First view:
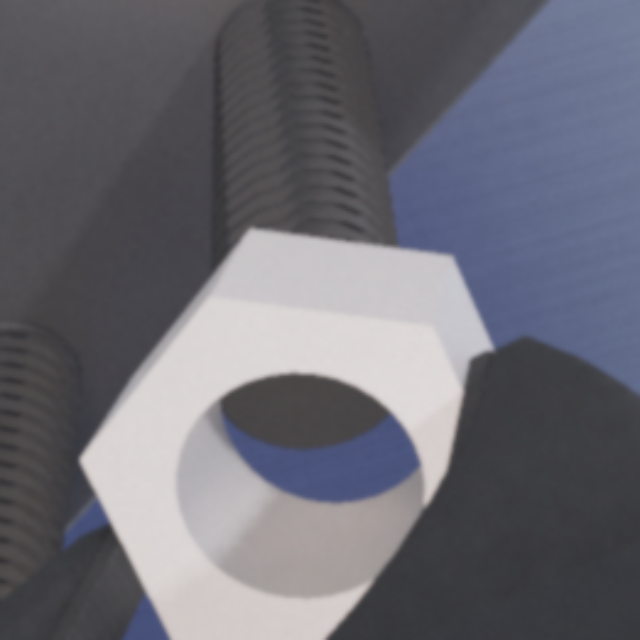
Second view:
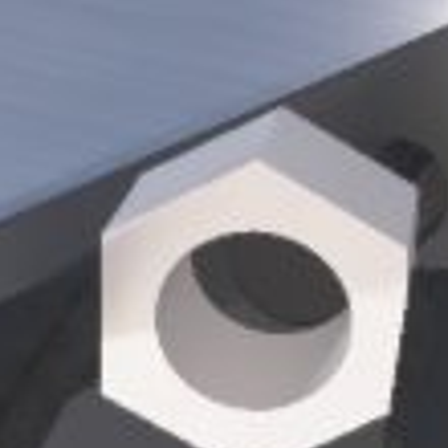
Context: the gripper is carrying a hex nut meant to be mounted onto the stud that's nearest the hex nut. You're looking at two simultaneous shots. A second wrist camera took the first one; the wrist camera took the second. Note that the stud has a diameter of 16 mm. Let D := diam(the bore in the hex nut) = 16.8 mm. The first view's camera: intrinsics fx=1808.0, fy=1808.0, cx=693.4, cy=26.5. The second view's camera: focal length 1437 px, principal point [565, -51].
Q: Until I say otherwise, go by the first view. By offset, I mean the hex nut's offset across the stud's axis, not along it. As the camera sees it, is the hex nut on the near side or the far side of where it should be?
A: the near side
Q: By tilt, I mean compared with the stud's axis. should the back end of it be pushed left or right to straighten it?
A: right
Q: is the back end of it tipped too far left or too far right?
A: left
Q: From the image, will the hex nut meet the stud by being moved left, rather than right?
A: Yes
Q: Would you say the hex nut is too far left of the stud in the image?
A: No
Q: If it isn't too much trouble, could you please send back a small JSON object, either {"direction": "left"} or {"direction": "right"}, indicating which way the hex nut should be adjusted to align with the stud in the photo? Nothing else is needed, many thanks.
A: {"direction": "left"}
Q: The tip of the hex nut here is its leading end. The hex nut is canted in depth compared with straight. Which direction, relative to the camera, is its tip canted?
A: Away from the camera
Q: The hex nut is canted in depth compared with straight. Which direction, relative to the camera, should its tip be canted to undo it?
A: Toward the camera
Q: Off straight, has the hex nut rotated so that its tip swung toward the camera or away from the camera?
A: Away from the camera
